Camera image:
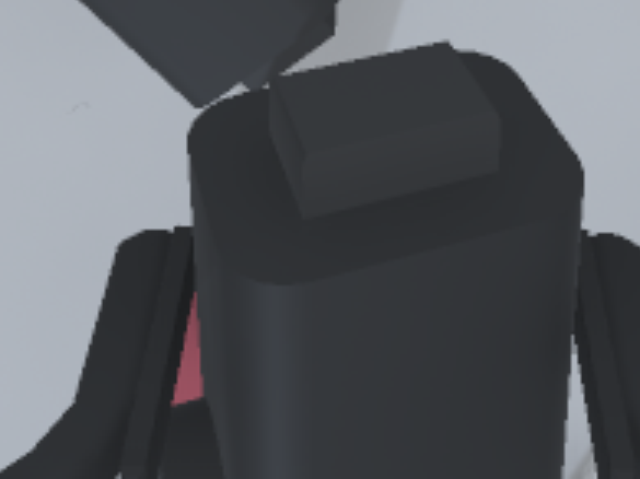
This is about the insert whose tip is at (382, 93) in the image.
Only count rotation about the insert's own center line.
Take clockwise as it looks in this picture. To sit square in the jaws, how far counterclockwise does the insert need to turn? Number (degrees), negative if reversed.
-20
